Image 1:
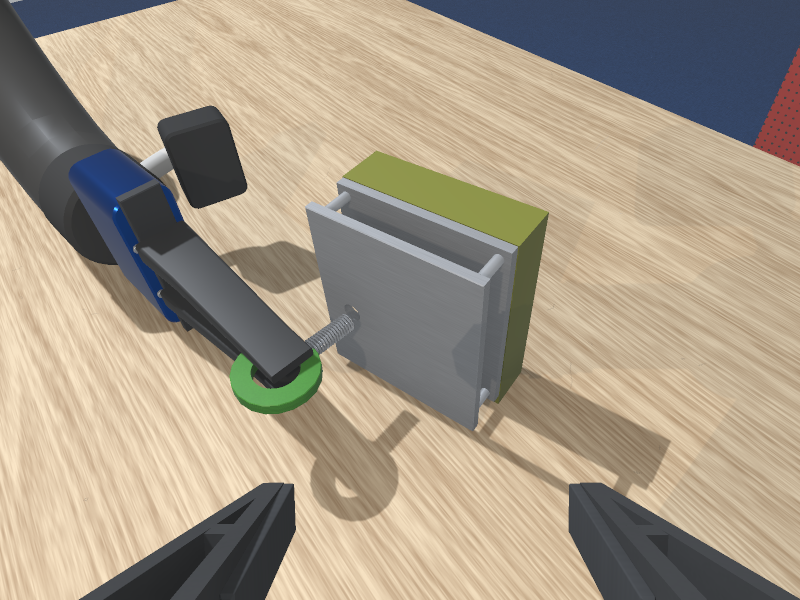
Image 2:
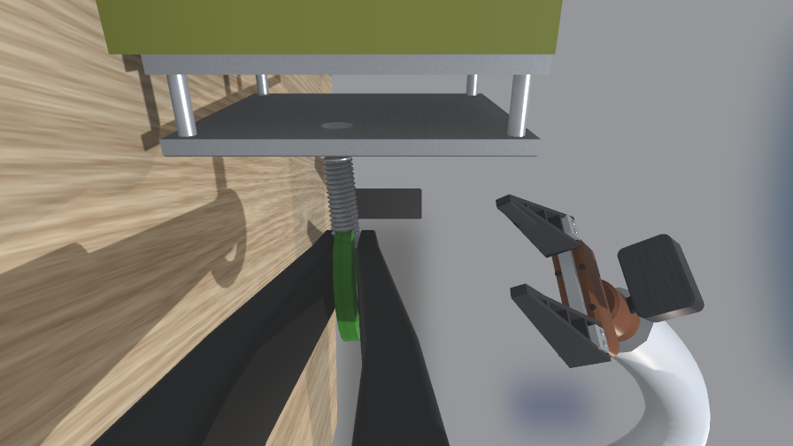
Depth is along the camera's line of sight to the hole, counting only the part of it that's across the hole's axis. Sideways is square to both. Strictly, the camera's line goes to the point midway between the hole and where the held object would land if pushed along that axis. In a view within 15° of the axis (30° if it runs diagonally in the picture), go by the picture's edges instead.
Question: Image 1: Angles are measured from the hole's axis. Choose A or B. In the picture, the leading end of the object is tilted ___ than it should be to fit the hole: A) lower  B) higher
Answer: A

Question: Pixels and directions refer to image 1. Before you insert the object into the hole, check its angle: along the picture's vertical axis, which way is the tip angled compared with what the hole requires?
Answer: Down

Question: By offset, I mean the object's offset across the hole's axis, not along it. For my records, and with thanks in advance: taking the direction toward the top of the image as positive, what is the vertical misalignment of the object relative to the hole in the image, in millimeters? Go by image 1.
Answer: -2.0 mm

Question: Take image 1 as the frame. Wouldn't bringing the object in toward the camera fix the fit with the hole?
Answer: No

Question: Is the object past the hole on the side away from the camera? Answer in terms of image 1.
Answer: No
